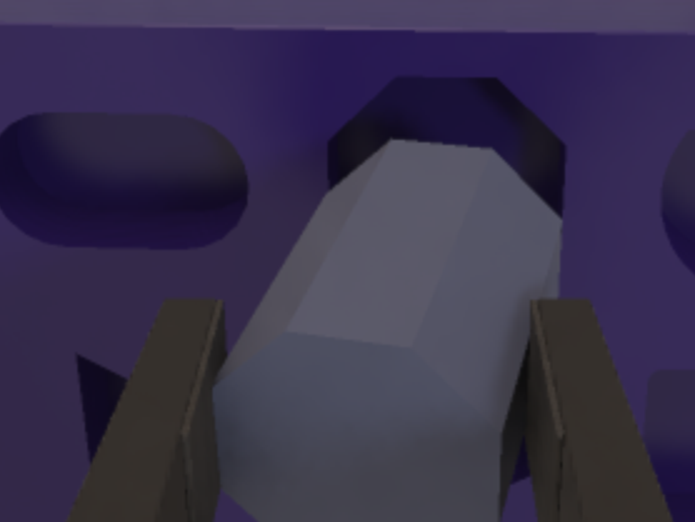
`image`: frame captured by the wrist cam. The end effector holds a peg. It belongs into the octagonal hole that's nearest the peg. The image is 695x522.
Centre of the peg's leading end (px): (441, 250)
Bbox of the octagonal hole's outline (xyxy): [327, 76, 565, 293]
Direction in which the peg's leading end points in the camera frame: [0.24, -0.50, 0.83]
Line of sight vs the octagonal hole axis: 24.0 degrees
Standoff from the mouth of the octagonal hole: 1.24 cm
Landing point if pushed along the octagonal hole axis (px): (444, 214)
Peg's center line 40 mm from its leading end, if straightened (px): (430, 400)

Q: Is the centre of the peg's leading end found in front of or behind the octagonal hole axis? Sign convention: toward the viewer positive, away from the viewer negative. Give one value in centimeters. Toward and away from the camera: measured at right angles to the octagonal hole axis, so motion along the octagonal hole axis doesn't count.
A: -0.42

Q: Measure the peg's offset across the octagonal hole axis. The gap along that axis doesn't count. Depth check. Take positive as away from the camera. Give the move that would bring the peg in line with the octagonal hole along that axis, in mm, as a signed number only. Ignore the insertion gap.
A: -4.2

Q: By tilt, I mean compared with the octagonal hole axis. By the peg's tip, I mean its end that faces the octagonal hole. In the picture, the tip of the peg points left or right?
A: right

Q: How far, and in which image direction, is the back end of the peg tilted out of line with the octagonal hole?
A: 10.2° to the left

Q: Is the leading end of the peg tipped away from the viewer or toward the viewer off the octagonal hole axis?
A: Toward

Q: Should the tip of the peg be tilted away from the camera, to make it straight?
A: Yes
